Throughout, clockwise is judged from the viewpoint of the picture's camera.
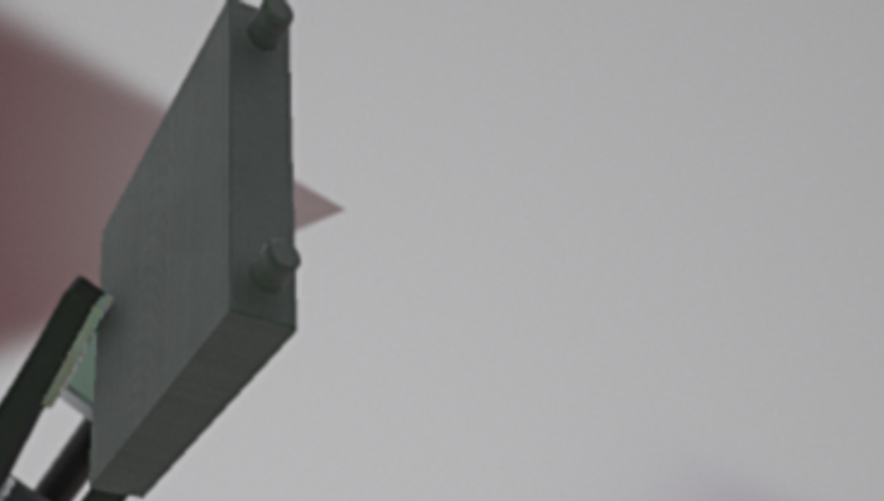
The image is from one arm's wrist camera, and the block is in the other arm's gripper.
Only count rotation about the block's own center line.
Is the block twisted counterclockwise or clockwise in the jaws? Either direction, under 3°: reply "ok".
counterclockwise
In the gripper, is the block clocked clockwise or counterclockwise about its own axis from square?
counterclockwise
